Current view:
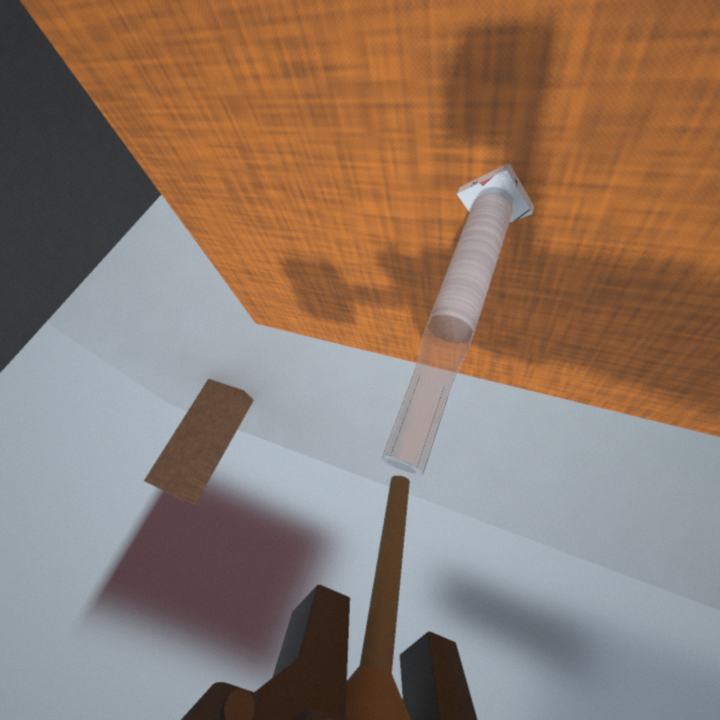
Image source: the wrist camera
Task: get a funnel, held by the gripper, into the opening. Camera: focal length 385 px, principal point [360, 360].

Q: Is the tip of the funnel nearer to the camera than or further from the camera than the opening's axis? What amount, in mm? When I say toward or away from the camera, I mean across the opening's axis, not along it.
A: 5 mm nearer

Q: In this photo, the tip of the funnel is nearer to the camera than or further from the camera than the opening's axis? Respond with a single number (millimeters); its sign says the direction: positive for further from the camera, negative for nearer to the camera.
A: -5

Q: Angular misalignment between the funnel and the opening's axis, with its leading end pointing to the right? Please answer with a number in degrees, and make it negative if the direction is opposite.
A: -10.3

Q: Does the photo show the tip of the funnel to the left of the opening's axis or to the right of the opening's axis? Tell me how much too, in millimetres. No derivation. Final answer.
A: 1 mm right

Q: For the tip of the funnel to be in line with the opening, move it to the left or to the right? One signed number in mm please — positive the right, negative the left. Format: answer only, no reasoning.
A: -1

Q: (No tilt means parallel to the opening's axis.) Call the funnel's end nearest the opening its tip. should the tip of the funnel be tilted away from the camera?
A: no

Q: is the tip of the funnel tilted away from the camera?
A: yes

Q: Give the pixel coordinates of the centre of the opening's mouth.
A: [401, 466]

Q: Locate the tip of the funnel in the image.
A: [400, 480]

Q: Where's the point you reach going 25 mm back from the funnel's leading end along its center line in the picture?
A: [388, 574]

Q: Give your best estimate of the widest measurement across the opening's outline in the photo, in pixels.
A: 30

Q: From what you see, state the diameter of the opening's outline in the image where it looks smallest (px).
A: 6

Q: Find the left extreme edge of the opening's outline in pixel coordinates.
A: [388, 461]

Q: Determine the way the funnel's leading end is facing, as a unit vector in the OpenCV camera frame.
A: [0.19, -0.69, 0.70]

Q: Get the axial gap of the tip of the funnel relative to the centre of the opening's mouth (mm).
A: 5

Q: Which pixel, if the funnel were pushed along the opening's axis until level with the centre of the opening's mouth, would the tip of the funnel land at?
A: [405, 464]

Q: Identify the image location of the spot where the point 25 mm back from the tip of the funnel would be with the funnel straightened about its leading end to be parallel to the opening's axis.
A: [368, 572]

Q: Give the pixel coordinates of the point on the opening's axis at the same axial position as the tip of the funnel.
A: [396, 482]
